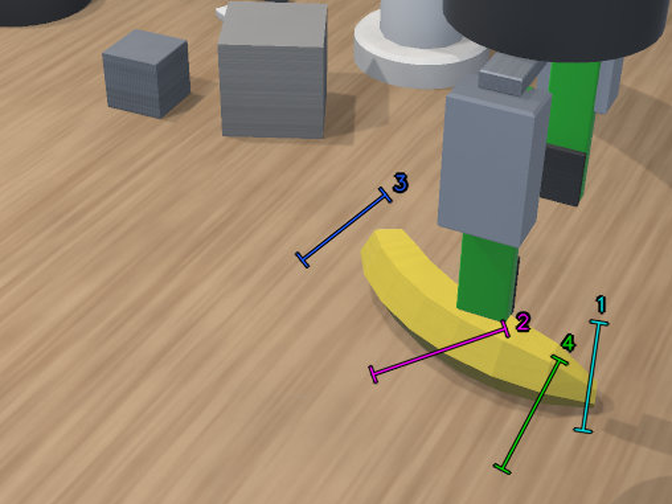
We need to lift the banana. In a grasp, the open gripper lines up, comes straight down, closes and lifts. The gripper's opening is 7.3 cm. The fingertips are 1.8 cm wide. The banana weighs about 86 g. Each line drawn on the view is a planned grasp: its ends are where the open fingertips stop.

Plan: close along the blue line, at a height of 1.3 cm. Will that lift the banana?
No.
